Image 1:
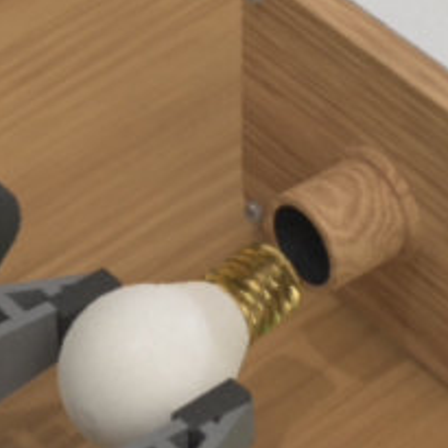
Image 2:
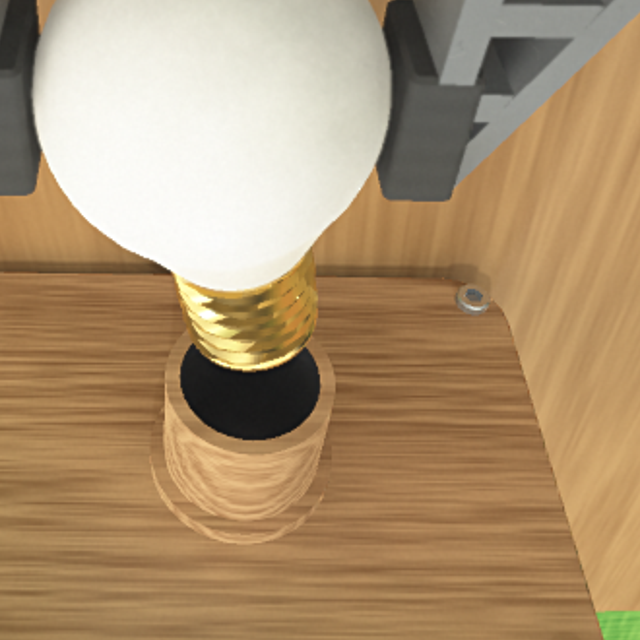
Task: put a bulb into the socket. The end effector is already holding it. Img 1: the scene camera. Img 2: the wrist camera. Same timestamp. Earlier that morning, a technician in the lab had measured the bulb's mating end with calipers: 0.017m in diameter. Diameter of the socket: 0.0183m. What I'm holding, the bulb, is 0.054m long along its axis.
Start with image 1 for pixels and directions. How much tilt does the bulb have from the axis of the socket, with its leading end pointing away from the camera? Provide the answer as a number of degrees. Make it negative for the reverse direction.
8
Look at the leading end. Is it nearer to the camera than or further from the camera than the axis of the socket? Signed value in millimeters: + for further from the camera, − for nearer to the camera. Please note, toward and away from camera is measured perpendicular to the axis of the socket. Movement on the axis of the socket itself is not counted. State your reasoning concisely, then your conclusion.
Image 1: leading end at (271, 276), socket at (301, 245)
Image 2: leading end at (252, 317), socket at (250, 377)
Let g be the gap along the axis, d the offset away from image 1's camera, and s the offset downward in image 1
s ≈ 2.5 mm
In image 1 it looks 8.2 mm out along the axis: 0.88 g + 0.48 d = 8.2
In image 2 it looks -0.7 mm across the axis (right is positive): 0.53 d - 0.85 s = -0.7
Solving: g = 7.9 mm, d = 2.7 mm
Final answer: 2.7
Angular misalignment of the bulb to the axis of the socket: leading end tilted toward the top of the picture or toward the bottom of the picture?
up
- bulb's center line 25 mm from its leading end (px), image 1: (189, 339)
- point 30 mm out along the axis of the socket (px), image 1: (184, 309)
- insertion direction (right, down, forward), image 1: [0.75, -0.38, 0.54]
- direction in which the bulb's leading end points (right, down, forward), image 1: [0.62, -0.44, 0.65]
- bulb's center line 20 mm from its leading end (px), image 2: (232, 212)
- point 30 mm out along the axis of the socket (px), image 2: (270, 220)
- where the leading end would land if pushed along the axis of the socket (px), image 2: (248, 353)
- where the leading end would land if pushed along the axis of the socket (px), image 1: (301, 259)
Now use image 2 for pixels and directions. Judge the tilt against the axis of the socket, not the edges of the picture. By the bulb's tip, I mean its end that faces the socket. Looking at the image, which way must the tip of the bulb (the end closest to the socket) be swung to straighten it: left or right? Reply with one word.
left
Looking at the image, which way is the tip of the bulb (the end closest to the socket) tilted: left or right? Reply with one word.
right
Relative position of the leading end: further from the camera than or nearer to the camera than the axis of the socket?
further
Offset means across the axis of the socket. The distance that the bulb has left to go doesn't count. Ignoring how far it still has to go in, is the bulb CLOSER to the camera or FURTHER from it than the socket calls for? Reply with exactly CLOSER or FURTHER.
FURTHER
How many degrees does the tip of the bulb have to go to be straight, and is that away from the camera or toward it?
3°, toward the camera
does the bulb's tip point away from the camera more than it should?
yes
